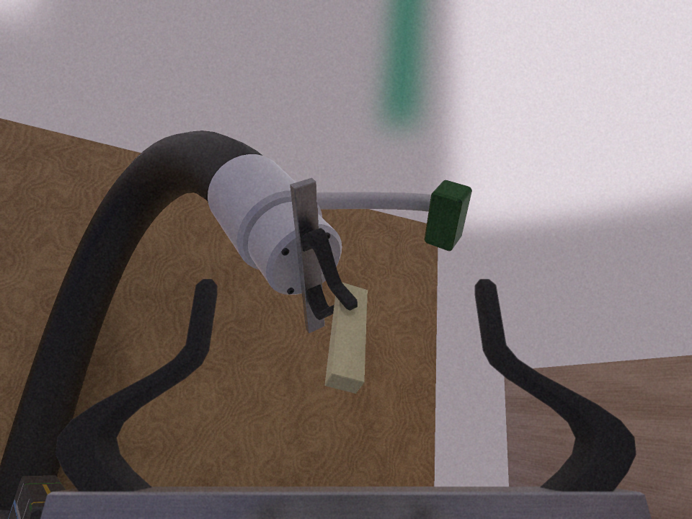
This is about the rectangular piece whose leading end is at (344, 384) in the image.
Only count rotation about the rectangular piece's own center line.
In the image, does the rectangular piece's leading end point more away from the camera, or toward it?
Toward

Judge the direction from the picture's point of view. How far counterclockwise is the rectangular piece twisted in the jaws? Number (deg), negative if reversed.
-20

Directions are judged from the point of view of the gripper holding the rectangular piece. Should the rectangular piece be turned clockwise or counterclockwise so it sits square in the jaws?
Clockwise
